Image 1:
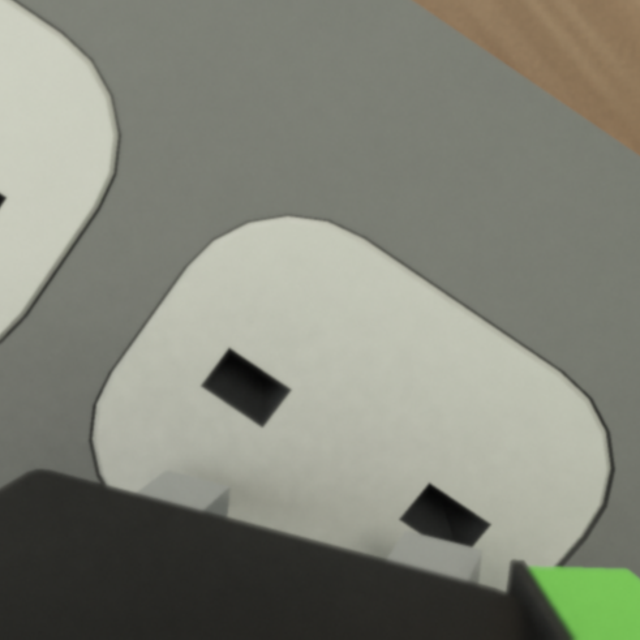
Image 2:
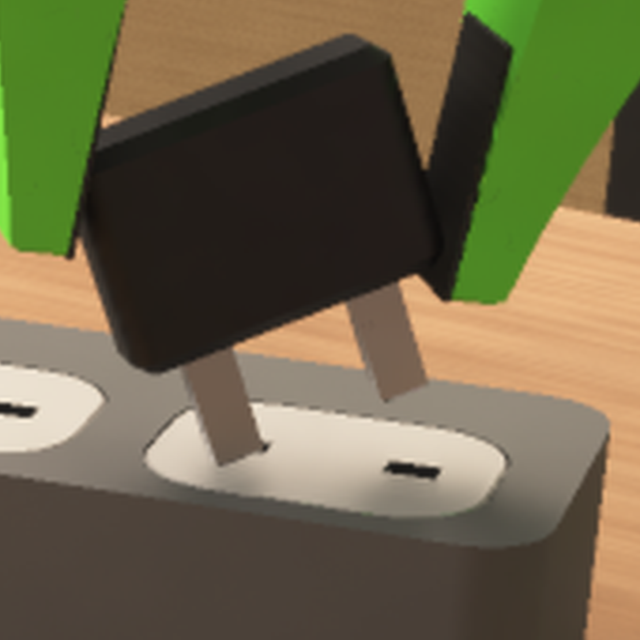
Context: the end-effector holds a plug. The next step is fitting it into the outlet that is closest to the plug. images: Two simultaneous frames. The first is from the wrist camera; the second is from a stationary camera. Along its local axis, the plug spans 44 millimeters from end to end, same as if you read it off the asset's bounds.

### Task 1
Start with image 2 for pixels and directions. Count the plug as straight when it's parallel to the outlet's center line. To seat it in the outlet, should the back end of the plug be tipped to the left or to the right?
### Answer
right

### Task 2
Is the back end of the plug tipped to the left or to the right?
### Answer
left

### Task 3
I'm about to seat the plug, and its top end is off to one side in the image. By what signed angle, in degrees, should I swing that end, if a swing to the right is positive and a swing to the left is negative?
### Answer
21°

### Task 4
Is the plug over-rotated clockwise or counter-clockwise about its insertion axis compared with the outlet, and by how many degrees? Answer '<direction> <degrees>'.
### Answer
counter-clockwise 31

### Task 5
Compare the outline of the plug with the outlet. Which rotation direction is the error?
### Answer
Counterclockwise

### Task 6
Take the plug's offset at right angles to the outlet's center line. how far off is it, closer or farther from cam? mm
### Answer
closer, 5 mm

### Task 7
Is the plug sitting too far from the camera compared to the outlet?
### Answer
No

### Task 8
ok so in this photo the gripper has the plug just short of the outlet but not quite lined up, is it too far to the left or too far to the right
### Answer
too far to the left

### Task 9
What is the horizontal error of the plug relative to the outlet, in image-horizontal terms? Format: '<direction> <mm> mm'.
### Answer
left 1 mm

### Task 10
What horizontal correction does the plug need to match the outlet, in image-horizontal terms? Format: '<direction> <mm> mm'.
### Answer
right 1 mm
